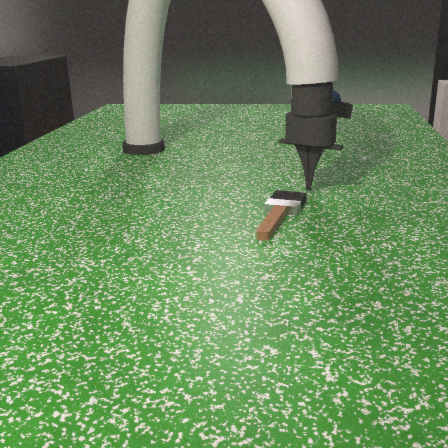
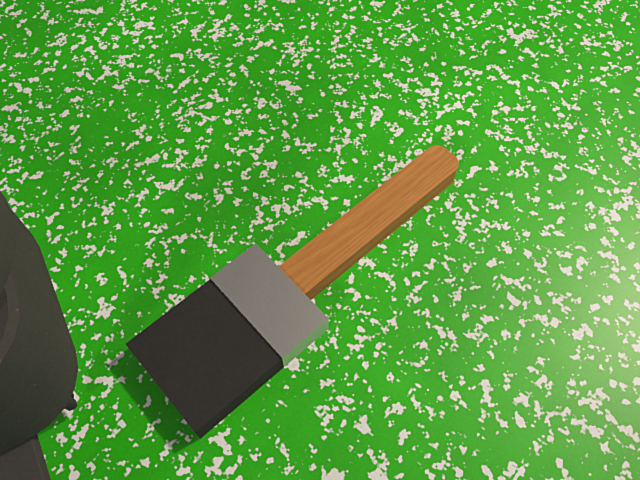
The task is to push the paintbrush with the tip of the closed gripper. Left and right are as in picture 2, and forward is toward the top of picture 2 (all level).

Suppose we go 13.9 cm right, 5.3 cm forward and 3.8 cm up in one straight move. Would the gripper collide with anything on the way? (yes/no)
no
